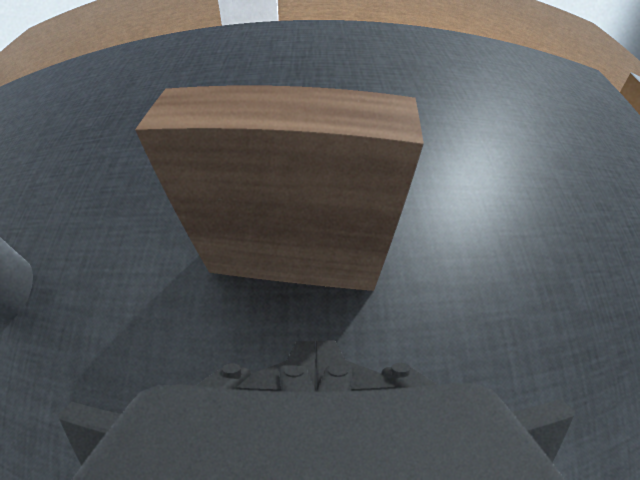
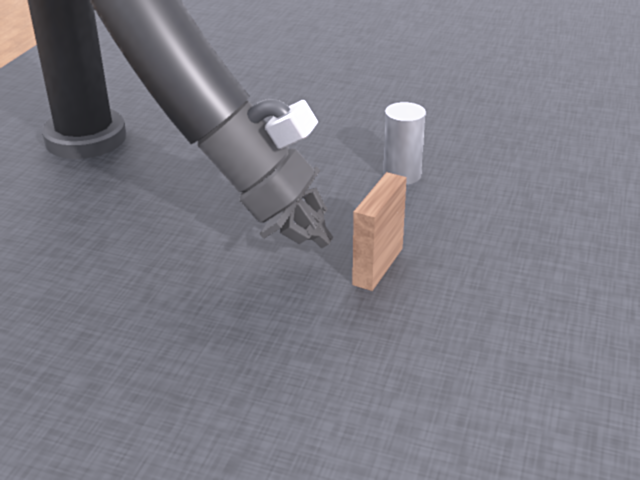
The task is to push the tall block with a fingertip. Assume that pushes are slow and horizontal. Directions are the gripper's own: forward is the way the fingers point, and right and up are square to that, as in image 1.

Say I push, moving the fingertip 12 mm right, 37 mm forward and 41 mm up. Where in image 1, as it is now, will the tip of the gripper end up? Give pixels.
[346, 209]

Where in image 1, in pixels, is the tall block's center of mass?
[285, 204]

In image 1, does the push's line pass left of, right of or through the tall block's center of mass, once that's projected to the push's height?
Right of it

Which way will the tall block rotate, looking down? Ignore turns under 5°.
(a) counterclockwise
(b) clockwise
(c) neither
a

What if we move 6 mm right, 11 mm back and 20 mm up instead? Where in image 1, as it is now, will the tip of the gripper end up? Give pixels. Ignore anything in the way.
[338, 308]
